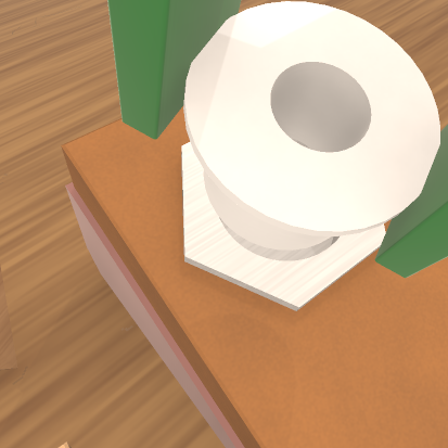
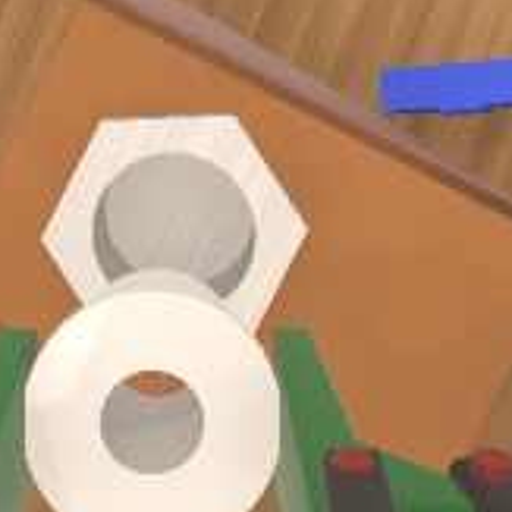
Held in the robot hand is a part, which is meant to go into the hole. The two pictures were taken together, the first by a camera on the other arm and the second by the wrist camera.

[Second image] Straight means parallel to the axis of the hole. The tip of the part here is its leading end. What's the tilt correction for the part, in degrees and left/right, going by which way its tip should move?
4° right
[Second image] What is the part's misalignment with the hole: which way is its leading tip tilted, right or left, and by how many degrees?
Left, 4 degrees
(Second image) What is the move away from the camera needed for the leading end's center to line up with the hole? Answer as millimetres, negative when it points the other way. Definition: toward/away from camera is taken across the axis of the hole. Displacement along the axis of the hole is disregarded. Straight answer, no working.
-10.6
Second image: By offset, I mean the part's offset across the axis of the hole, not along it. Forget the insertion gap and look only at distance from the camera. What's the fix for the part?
Move it toward the camera.
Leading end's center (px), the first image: (284, 174)
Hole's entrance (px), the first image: (285, 193)
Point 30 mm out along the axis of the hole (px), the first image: (313, 127)
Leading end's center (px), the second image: (157, 352)
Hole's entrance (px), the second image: (173, 234)
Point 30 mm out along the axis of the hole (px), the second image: (159, 288)
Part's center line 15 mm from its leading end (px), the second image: (154, 393)
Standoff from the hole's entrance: 28.9 mm
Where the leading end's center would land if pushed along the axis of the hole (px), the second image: (171, 290)
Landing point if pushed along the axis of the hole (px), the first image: (261, 232)
